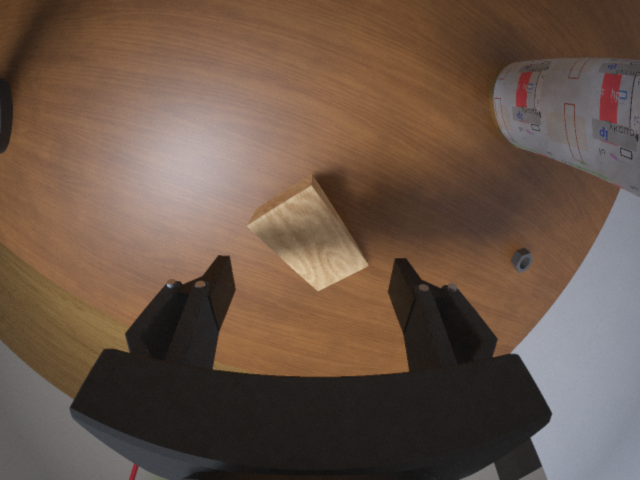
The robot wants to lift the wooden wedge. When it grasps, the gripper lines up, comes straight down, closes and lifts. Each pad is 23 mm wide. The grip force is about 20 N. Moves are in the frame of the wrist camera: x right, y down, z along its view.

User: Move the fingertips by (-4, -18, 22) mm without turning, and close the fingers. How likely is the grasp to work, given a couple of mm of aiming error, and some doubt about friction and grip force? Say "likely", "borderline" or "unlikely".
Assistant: unlikely
